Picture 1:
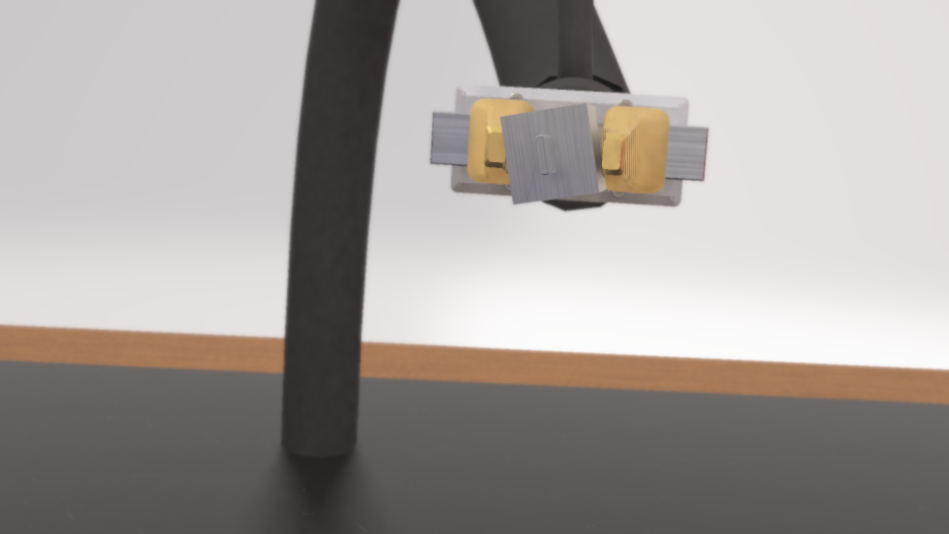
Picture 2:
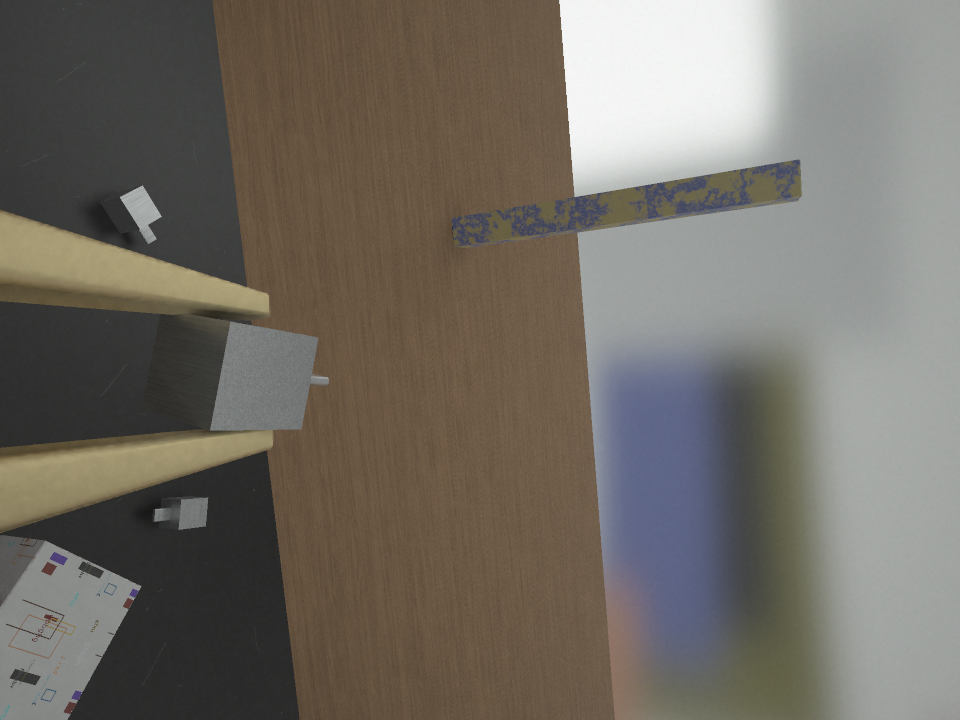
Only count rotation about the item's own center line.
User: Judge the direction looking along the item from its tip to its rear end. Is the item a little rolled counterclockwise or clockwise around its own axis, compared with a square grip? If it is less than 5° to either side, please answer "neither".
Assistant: counterclockwise
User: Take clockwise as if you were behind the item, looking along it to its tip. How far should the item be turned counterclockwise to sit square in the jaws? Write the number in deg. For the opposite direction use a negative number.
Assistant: 12
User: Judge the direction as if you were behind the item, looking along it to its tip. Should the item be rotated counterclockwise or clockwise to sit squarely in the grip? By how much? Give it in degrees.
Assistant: 12° counterclockwise
